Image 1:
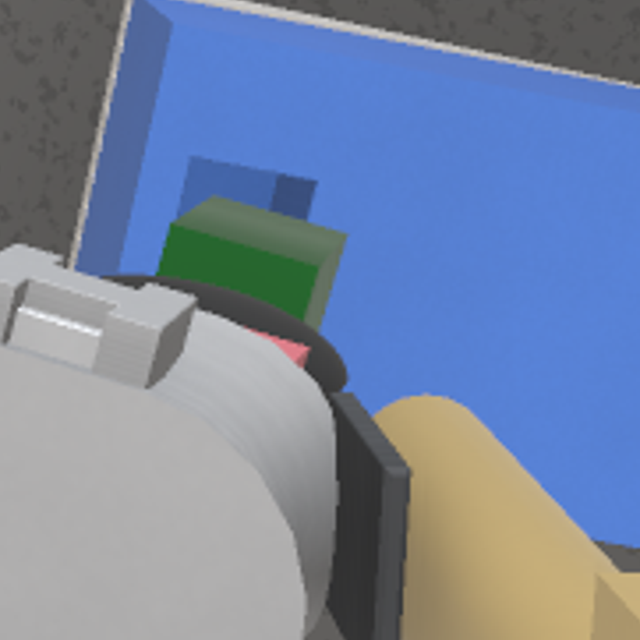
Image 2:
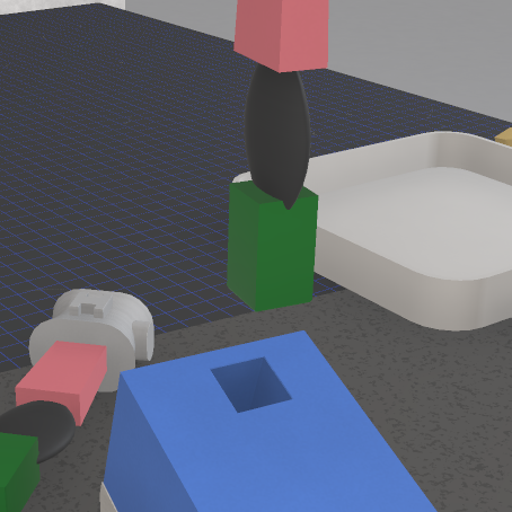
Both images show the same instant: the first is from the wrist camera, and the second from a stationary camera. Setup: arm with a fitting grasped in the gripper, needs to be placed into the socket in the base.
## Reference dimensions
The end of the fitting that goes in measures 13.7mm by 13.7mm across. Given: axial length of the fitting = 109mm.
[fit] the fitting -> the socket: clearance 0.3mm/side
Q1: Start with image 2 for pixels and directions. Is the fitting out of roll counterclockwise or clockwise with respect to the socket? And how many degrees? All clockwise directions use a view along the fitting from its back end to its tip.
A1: clockwise, 3°
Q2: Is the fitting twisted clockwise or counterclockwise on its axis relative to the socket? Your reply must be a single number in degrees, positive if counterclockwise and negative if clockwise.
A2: -3
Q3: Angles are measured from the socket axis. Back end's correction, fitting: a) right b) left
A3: a
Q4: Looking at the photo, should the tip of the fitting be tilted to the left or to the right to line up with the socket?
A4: To the left.
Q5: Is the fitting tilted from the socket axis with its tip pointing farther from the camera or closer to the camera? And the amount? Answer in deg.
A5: closer, 15°
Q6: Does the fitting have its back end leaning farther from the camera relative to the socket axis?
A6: yes
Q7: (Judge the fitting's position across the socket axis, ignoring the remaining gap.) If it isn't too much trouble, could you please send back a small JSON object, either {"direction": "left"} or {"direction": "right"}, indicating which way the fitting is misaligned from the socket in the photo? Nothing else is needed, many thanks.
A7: {"direction": "left"}
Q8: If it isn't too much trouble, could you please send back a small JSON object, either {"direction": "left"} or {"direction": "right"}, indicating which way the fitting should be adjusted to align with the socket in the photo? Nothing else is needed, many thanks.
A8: {"direction": "right"}
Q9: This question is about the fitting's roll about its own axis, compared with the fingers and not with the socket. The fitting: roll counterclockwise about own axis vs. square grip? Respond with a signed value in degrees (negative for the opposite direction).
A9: -14
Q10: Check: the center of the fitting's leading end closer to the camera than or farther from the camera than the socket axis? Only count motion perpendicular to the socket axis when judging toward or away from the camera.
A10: farther
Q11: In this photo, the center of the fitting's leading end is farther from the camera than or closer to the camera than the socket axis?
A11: farther
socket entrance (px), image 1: (239, 231)
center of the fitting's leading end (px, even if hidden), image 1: (262, 278)
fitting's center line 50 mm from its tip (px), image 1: (170, 370)
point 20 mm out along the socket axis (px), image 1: (269, 270)
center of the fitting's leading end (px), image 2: (268, 295)
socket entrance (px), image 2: (251, 383)
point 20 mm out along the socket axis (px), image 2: (267, 320)
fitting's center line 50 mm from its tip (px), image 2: (279, 68)
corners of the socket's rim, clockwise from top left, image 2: (210, 368), (263, 356), (292, 398), (237, 412)
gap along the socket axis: 25.8 mm
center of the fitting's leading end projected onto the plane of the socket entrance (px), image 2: (247, 378)
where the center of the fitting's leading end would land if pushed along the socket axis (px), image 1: (224, 228)
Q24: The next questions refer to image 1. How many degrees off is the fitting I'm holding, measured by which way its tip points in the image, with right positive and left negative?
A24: 18°
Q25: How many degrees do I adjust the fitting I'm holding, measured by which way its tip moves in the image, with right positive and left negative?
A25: -18°
